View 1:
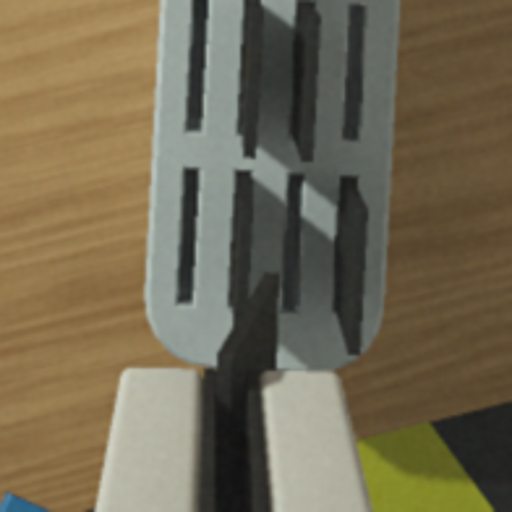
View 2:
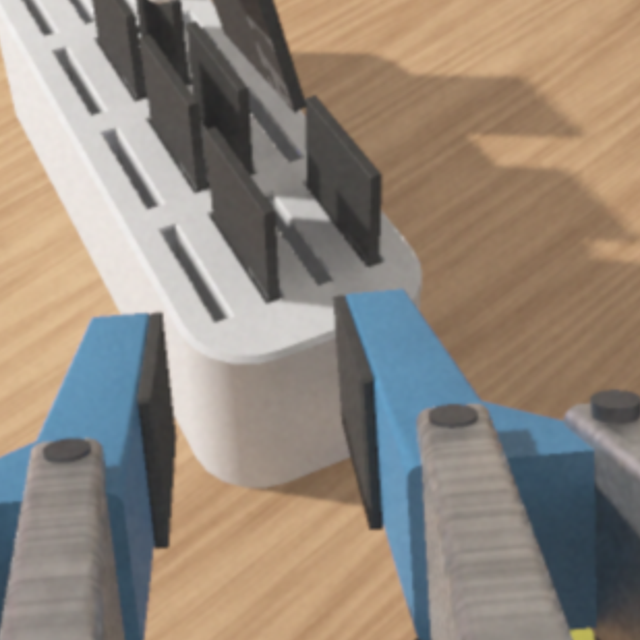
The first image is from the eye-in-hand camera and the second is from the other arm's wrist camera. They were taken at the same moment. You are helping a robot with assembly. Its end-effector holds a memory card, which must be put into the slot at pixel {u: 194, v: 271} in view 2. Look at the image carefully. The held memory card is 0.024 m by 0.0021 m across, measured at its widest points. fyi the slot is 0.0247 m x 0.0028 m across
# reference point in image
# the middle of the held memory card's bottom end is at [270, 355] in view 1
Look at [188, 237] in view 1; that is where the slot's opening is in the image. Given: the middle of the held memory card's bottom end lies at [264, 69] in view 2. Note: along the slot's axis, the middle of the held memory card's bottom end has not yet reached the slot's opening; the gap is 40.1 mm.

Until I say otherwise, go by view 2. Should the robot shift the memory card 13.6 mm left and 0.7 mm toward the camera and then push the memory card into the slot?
Not yet. Swing the memory card's tail end 12° right and 4° away from the camera, pivoting on its leading end. Then make that move, and push it straight in.
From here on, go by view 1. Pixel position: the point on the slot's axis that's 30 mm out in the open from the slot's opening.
[184, 297]
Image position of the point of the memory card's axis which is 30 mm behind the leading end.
[226, 451]
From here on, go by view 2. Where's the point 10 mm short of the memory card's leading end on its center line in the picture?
[246, 17]
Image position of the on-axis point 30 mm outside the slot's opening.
[179, 133]
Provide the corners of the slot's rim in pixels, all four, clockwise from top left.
[160, 230], [175, 225], [231, 315], [215, 321]
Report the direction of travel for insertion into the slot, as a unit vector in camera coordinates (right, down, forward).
[0.06, 0.71, 0.70]
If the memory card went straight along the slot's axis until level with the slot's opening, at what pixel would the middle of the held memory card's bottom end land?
[273, 261]
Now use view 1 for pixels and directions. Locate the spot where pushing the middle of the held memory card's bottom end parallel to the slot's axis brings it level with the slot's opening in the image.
[259, 263]
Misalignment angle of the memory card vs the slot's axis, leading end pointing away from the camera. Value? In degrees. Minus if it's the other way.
2
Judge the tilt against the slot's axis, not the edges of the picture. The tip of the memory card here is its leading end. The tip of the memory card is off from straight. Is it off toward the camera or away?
away
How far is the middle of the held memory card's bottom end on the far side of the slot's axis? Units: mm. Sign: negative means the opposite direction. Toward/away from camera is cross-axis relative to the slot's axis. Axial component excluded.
5.1
